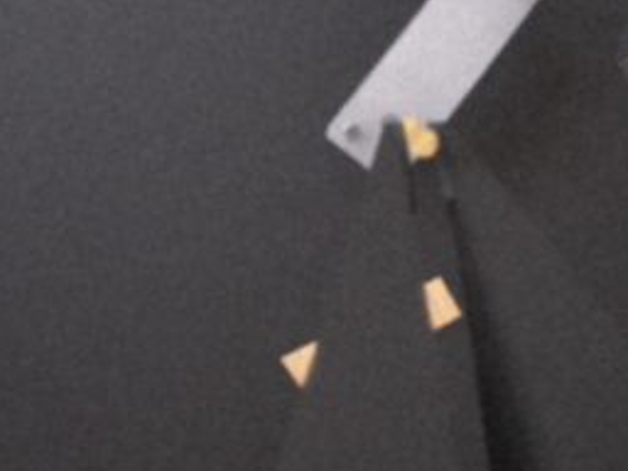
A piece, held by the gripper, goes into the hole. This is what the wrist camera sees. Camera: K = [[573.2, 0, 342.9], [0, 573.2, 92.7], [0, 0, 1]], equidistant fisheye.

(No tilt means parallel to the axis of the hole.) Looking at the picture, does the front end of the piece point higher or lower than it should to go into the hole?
lower

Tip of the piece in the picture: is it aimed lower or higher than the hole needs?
lower

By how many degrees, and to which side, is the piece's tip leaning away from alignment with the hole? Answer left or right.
4 degrees, right

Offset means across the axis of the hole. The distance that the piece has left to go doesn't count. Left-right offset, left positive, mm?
-4.6 mm

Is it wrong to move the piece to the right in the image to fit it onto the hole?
Yes

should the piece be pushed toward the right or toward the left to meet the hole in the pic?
toward the left
